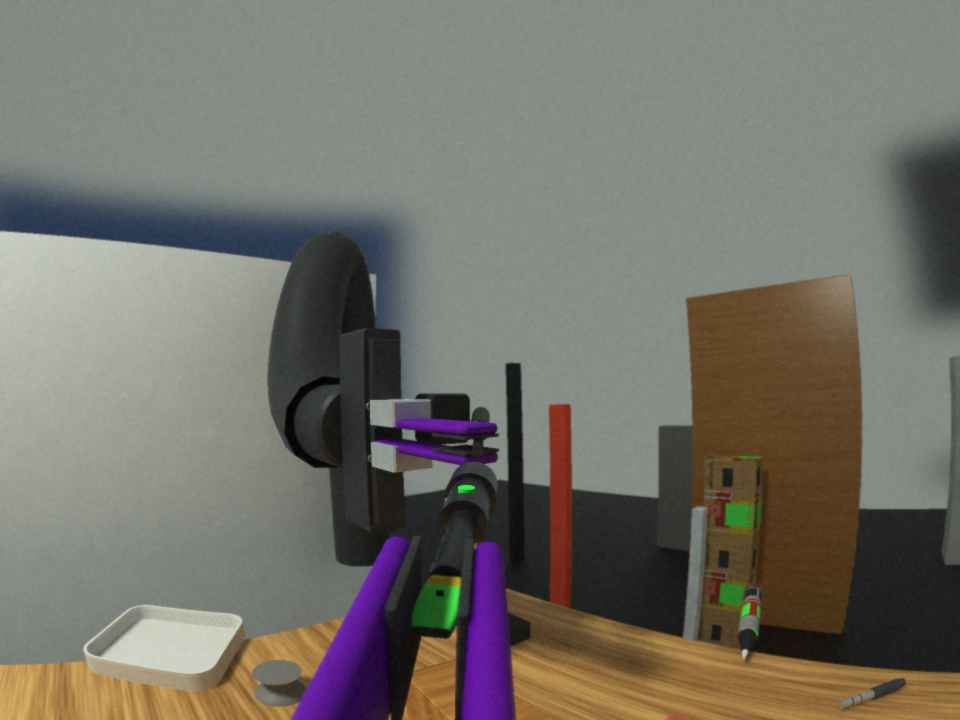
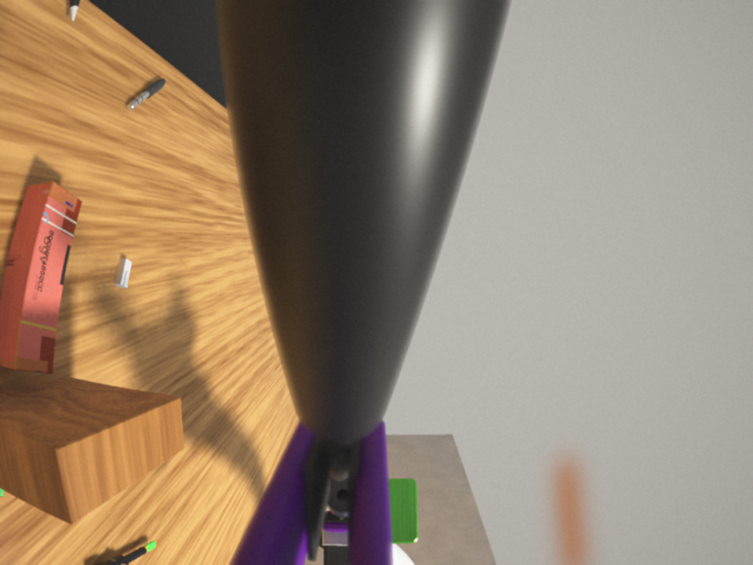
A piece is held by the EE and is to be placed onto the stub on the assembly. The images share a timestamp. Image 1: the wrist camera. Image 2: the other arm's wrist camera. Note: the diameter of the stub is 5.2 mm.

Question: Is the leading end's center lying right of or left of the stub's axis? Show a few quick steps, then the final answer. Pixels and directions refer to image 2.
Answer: Leading end at [343, 495], stub at [339, 472]
Gap along the axis ≈ 63.7 mm
Pushed straight on, it lands at [345, 471]
Its miss has a component of 6.6 px right
Scale that way ≈ 3.66 px/mm
Offset = 6.6 / 3.66 = 1.8 mm
Answer: Right
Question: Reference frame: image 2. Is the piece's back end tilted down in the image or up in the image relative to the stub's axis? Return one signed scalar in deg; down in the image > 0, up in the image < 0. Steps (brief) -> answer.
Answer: Leading end at [343, 495]
50 mm back along its center line: [342, 508]
If it were straight, that would be at [342, 504]
The difference has a component of 4.1 px down in the image
At about 1.73 px/mm, that's 4.1 / 1.73 = 2.4 mm
Its back end leans asin(2.4 / 50) = 3° that way, so its leading end points up in the image
Answer: 3
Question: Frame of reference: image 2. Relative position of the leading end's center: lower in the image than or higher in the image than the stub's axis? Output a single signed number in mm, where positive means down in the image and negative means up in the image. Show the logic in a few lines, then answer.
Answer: Leading end at [343, 495], stub at [339, 472]
Gap along the axis ≈ 63.7 mm
Pushed straight on, it lands at [345, 471]
Its miss has a component of 0.5 px up in the image
Scale that way ≈ 3.47 px/mm
Offset = 0.5 / 3.47 = 0.1 mm
Answer: -0.1
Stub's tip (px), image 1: [477, 451]
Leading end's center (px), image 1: [474, 484]
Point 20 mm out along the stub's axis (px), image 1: [476, 461]
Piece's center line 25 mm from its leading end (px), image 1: [467, 506]
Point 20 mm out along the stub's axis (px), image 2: [339, 481]
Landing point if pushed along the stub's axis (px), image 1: [477, 447]
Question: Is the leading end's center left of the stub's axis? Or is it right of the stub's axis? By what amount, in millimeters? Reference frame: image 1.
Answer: 0.2 mm right
